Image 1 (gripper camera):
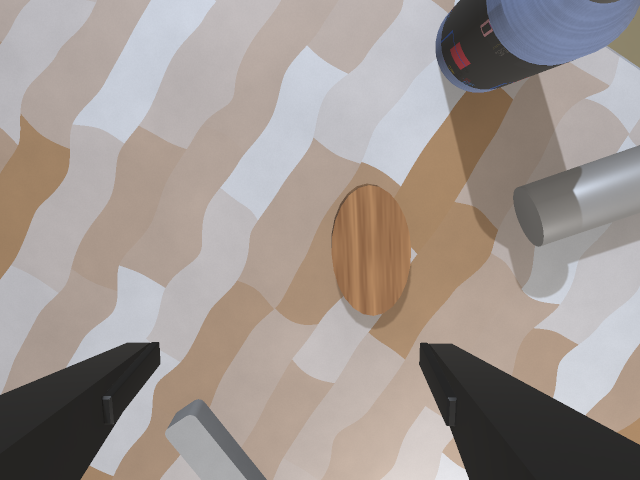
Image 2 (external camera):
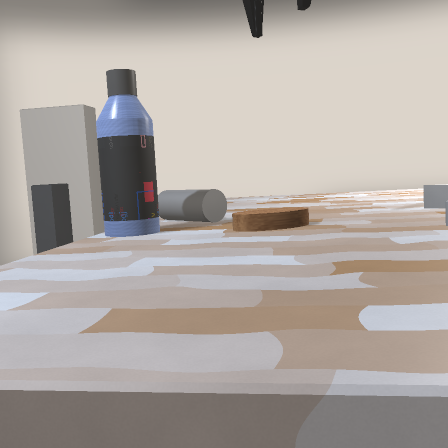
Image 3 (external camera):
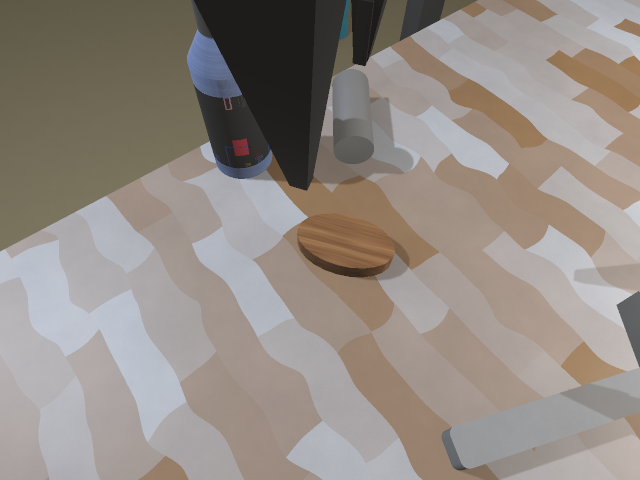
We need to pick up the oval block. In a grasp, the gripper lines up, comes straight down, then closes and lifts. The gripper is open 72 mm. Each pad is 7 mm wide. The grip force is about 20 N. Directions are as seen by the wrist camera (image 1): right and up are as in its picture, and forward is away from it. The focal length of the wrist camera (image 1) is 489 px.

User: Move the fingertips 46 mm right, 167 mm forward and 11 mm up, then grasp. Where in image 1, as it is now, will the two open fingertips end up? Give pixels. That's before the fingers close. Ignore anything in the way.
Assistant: (322, 273) and (439, 273)

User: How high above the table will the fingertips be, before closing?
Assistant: 12 mm

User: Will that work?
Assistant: Yes.

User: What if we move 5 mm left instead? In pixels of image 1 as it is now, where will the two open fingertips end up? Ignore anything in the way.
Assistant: (142, 352) and (401, 353)

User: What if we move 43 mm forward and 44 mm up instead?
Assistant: (198, 205) and (395, 205)

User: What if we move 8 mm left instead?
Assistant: (130, 352) and (388, 353)

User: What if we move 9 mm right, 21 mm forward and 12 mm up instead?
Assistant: (210, 299) and (434, 299)

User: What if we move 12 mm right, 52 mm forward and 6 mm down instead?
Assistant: (234, 337) and (421, 338)

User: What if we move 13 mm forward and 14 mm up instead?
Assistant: (174, 296) and (410, 297)
